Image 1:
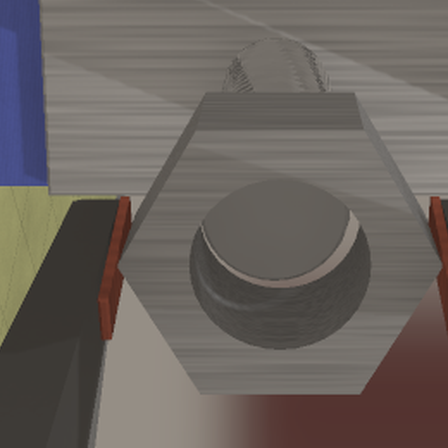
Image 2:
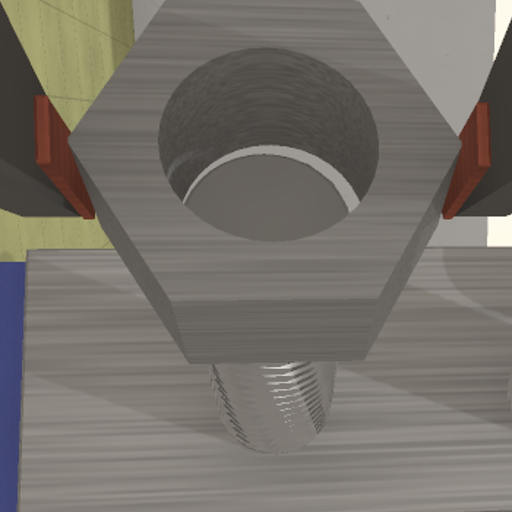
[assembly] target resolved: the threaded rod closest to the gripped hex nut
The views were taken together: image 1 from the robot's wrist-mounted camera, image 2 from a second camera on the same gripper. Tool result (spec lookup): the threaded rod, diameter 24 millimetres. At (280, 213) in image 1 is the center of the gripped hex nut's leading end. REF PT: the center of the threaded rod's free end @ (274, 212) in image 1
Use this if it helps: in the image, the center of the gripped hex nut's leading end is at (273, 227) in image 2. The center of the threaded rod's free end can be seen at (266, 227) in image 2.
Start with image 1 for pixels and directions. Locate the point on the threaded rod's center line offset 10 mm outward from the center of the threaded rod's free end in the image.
(274, 237)

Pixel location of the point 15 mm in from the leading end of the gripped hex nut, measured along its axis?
(280, 250)

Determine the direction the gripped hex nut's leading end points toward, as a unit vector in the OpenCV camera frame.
[0.00, -0.22, 0.98]

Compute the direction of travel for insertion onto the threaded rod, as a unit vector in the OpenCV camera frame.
[0.00, -0.22, 0.98]

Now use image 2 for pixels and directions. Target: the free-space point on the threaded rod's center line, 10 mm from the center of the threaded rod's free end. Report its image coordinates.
(264, 189)

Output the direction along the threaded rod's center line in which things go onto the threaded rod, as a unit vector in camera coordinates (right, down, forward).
[-0.13, 0.26, 0.96]

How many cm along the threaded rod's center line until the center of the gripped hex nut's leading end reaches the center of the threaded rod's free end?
0.0 cm

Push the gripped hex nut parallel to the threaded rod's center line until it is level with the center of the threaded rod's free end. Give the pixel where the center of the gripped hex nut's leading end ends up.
(273, 227)

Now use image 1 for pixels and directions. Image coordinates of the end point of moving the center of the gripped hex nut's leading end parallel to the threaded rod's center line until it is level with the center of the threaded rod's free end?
(280, 212)

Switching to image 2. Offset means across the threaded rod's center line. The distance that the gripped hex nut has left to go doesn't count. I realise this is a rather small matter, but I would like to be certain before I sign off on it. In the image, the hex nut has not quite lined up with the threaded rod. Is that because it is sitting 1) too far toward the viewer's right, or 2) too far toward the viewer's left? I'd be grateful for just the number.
1

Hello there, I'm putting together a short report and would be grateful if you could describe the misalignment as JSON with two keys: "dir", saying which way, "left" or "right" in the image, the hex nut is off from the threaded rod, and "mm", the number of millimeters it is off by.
{"dir": "right", "mm": 1}
